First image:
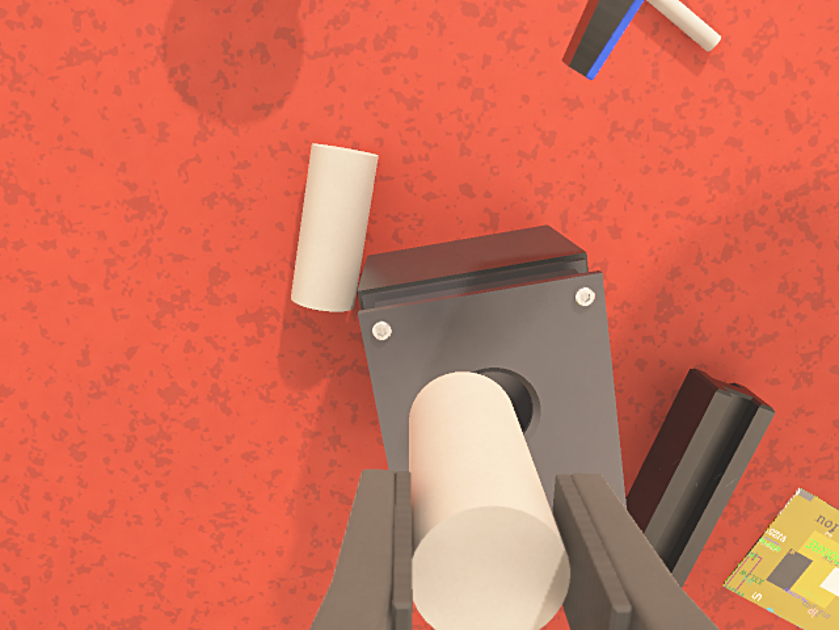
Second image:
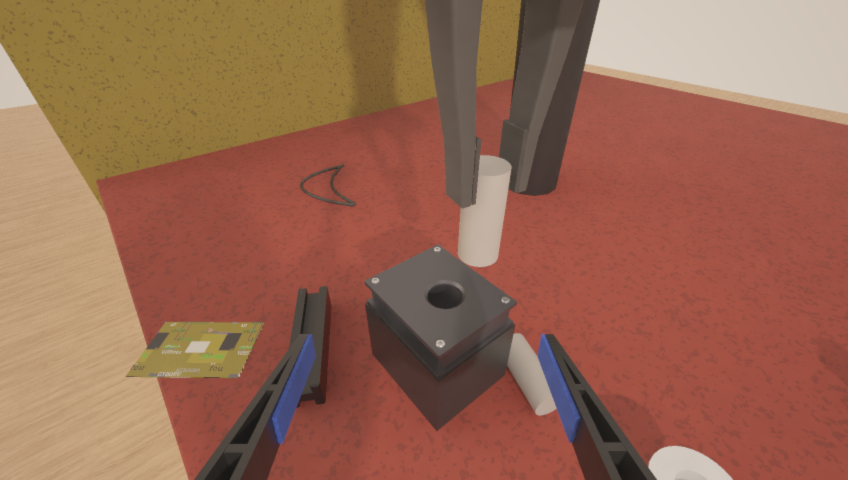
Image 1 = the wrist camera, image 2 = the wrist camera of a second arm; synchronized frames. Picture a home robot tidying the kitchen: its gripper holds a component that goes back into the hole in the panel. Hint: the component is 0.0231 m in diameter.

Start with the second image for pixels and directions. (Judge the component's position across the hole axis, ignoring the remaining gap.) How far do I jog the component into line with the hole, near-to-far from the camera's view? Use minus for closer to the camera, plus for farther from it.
+5 mm

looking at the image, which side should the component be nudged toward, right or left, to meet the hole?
left
